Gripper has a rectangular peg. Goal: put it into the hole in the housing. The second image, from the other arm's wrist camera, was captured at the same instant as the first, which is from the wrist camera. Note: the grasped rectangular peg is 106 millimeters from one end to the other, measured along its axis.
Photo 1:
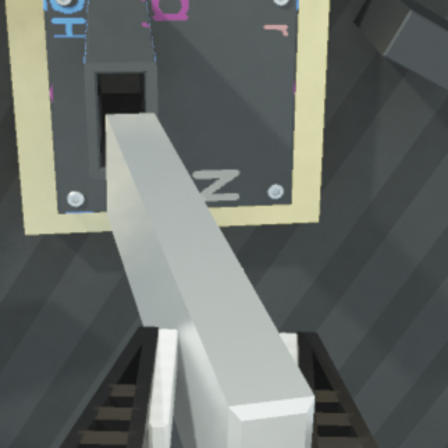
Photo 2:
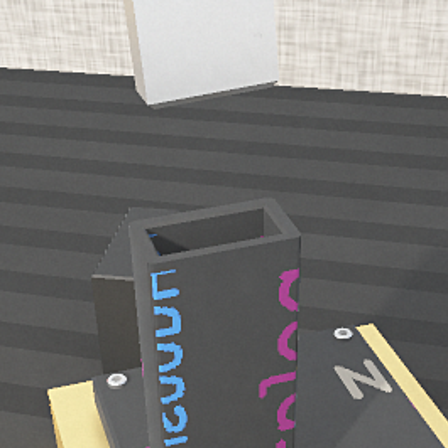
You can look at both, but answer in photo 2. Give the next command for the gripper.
Swing the rectangular peg's rear end 4° right and 6° closer to the camera, pivoting on its tip. Shift the rectangular peg 1 mm closer to the camera. Then push it straight in.
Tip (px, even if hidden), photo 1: [129, 162]
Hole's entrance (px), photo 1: [122, 121]
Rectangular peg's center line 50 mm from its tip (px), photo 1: [175, 269]
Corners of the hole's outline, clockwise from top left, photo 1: [96, 74], [145, 73], [147, 167], [101, 168]
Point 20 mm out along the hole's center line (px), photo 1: [124, 155]
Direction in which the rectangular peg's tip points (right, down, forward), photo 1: [-0.31, -0.37, 0.88]
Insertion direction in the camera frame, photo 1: [-0.19, -0.41, 0.89]
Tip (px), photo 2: [207, 92]
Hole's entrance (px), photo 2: [213, 229]
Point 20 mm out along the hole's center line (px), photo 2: [209, 118]
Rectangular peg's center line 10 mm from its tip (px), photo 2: [200, 27]
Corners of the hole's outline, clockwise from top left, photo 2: [145, 226], [263, 205], [283, 231], [159, 254]
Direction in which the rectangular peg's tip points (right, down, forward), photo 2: [0.12, 0.83, 0.54]
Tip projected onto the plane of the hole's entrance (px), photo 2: [212, 226]
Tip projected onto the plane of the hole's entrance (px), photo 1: [127, 121]
